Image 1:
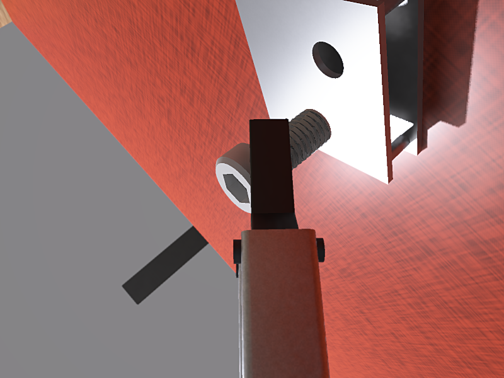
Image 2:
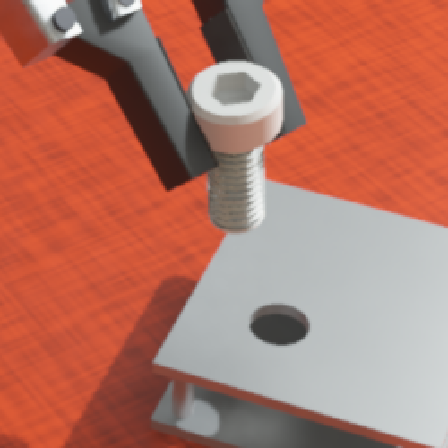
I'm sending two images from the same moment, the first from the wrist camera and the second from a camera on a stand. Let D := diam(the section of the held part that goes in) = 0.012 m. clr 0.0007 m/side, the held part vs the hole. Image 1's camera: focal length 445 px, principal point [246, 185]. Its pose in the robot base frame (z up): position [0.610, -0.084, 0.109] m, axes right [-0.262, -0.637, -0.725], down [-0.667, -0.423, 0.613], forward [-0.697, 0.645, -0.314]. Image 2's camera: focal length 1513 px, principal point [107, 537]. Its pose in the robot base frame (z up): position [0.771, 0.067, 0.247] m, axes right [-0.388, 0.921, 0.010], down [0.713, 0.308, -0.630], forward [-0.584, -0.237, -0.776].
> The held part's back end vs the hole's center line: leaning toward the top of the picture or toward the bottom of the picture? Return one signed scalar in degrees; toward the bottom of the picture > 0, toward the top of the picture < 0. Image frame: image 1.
-2
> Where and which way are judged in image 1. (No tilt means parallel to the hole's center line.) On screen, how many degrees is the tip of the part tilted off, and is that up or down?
2°, down
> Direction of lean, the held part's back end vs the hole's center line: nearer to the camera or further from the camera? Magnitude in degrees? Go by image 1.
Nearer, 7°
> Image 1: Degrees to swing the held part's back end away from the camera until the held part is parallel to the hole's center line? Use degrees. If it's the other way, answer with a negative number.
7
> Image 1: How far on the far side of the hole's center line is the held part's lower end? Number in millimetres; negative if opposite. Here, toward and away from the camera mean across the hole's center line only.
-6.1
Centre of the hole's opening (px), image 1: [327, 60]
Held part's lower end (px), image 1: [316, 125]
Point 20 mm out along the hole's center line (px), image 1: [284, 94]
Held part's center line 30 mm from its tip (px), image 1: [244, 182]
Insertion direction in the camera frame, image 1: [0.73, -0.61, 0.31]
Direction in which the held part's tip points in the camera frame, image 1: [0.71, -0.56, 0.42]
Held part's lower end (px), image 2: [236, 215]
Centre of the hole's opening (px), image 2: [279, 324]
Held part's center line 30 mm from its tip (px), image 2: [234, 101]
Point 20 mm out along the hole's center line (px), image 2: [288, 253]
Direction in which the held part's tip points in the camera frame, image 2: [0.08, 0.57, 0.82]
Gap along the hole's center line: 21.4 mm
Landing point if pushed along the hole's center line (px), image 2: [228, 292]
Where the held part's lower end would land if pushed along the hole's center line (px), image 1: [363, 86]
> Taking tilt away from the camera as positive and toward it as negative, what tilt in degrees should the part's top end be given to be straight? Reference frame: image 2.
+5°
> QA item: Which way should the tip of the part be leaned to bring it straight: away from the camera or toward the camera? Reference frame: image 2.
The tip should be leaned 5° toward the camera.
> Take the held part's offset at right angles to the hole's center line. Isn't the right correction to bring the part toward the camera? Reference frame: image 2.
Yes
